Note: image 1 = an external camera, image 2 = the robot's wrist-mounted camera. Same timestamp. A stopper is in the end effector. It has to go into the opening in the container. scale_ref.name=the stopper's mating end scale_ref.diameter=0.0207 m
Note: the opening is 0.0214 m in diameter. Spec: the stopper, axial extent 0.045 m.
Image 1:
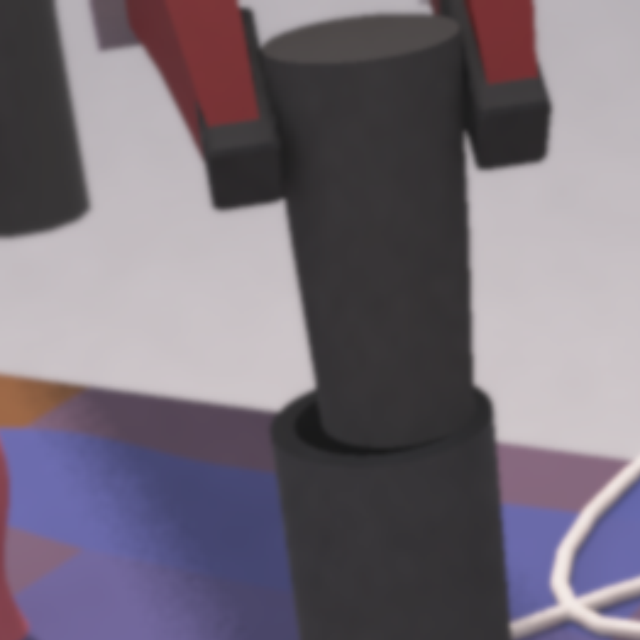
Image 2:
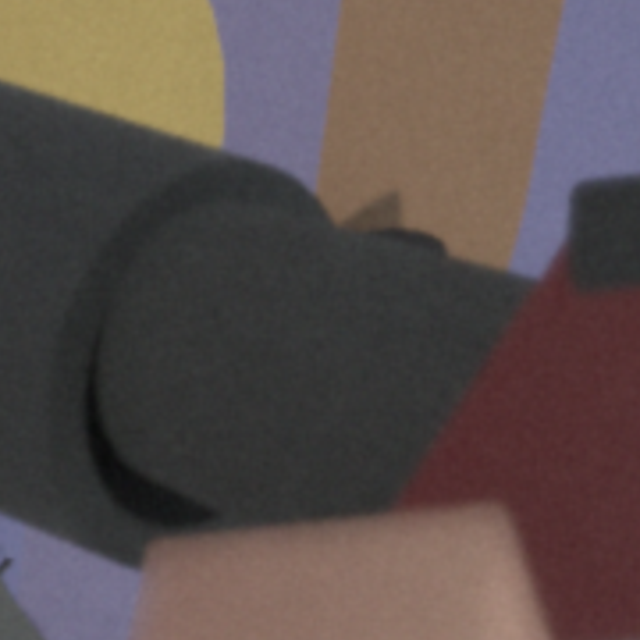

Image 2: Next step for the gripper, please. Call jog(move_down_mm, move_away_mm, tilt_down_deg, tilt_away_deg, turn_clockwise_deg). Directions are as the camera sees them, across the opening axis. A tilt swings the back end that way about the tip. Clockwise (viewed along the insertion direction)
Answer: jog(1.6, 1.3, 0, 0, 0)

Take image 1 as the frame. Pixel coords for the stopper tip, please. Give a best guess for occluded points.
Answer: [398, 414]

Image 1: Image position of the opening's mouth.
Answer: [381, 417]

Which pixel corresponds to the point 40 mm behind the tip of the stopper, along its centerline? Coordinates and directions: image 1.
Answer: [365, 86]

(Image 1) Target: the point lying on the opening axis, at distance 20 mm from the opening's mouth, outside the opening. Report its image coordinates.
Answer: [364, 261]

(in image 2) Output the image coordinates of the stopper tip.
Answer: [208, 343]

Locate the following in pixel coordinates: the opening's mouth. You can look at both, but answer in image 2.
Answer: [210, 370]

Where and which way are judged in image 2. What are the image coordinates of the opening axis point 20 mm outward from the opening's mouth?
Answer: [458, 462]

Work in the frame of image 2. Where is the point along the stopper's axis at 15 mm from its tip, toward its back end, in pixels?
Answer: [392, 410]

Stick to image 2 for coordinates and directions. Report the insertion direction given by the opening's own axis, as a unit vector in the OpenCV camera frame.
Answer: [-0.85, -0.31, 0.42]

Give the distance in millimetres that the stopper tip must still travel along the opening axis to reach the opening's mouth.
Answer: 0.2 mm

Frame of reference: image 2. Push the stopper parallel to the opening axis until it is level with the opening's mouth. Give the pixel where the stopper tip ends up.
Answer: [206, 342]

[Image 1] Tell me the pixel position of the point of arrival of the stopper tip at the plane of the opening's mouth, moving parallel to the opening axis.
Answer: [398, 416]

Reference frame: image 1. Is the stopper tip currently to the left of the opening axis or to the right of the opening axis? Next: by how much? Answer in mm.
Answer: right, 2.1 mm
